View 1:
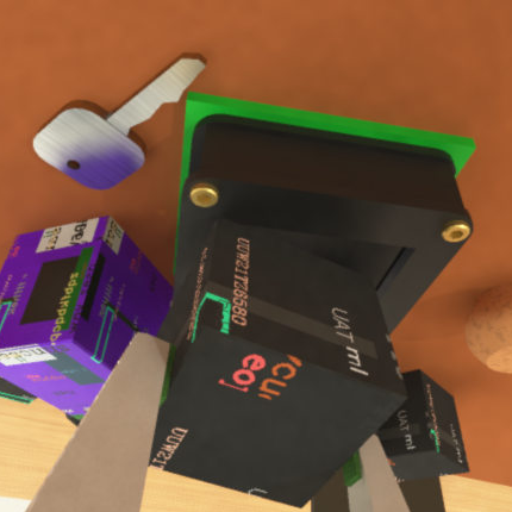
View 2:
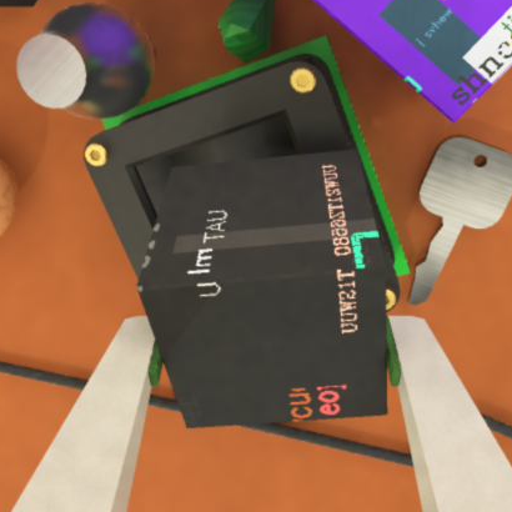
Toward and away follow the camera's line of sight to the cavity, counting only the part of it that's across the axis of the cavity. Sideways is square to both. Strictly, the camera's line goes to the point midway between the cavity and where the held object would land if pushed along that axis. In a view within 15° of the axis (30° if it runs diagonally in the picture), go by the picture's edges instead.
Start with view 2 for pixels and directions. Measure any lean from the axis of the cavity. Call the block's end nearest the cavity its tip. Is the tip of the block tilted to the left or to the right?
The tip is tilted to the left.
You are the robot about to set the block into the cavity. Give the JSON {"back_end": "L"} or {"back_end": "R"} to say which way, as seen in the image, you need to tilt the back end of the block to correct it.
{"back_end": "L"}
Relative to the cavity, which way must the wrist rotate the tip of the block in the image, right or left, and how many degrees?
Right, 14 degrees
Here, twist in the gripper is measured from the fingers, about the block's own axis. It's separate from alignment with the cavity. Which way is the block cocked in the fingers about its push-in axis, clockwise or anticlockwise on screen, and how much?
anticlockwise, 7°
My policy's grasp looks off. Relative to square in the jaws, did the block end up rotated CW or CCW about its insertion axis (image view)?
CCW
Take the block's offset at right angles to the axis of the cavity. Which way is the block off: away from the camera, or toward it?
toward
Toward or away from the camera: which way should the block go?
Away from the camera
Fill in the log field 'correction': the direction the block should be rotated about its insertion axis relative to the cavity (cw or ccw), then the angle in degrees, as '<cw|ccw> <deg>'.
ccw 16
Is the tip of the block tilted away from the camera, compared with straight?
No
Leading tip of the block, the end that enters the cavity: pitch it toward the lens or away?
Away
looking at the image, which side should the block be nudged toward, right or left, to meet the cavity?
left
